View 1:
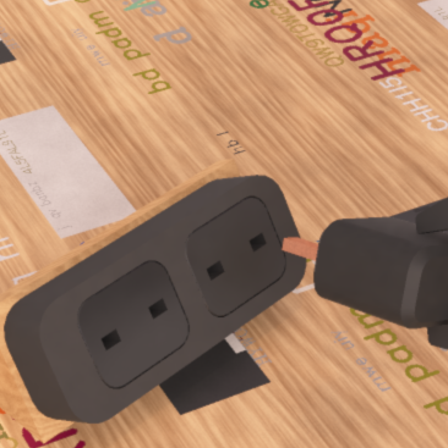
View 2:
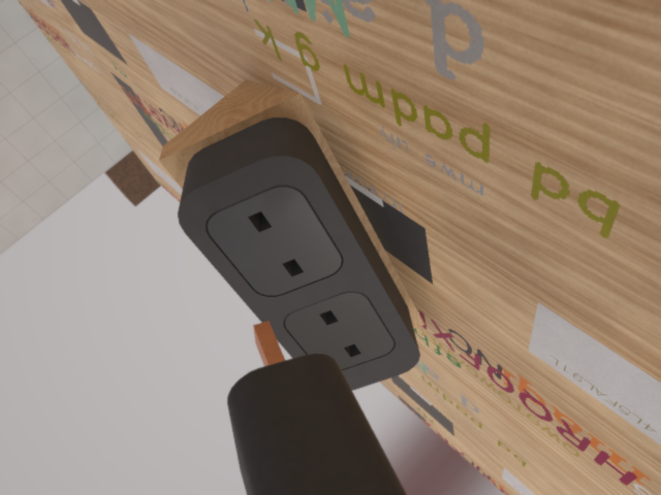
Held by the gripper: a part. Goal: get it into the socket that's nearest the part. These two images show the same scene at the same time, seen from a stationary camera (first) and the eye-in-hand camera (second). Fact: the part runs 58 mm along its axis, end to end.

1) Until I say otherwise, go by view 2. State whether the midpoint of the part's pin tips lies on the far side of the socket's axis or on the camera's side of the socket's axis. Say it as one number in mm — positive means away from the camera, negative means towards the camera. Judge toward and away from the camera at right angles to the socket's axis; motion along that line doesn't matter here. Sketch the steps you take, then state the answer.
View 2: tip at [265, 361], socket at [277, 245]
View 1: tip at [311, 241], socket at [236, 256]
Let g be the gap along the axis, d the offset away from view 2's camera, and s the offset to the right in view 2
s ≈ -3.5 mm
In view 2 it looks 30.3 mm out along the axis: 0.66 g + 0.75 d + 0.01 s = 30.3
In view 1 it looks 24.4 mm out along the axis: 0.64 g - 0.77 d - 0.04 s = 24.4
Solving: g = 42.0 mm, d = 3.4 mm
So: 3.4

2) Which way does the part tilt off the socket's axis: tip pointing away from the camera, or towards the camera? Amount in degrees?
7 degrees away

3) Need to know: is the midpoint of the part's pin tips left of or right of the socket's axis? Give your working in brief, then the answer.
Tip at [265, 361], socket at [277, 245]
Gap along the axis ≈ 42.2 mm
Pushed straight in, it lands at [266, 254]
Its miss has a component of 11.2 px left
Scale that way ≈ 3.16 px/mm
Offset = 11.2 / 3.16 = 3.5 mm
So: Left

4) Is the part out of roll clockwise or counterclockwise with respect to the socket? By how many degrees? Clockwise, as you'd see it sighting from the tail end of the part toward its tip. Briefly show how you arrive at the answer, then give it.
Across its tip, its midline runs from [257, 363] to [272, 359]
Matched to the socket, that would run from [258, 365] to [271, 357]
So it's rolled about 25° clockwise
So: 25 degrees clockwise

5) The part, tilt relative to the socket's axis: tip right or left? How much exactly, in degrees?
16 degrees left

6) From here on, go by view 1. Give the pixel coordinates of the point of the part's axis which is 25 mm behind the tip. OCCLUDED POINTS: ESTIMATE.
[369, 260]

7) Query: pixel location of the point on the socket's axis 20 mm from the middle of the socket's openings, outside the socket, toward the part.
[274, 254]

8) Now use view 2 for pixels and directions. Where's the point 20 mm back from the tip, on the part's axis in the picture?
[288, 420]

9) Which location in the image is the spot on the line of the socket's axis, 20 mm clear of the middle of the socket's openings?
[277, 291]

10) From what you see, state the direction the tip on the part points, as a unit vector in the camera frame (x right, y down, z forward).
[-0.36, -0.53, 0.77]

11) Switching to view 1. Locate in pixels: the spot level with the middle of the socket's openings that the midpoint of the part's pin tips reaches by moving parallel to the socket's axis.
[229, 245]

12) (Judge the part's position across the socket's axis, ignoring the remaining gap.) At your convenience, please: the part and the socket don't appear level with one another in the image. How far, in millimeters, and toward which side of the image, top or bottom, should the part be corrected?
Toward the bottom, 3.8 mm

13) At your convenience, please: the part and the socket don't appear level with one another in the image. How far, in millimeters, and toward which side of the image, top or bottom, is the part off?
Toward the top, 3.8 mm
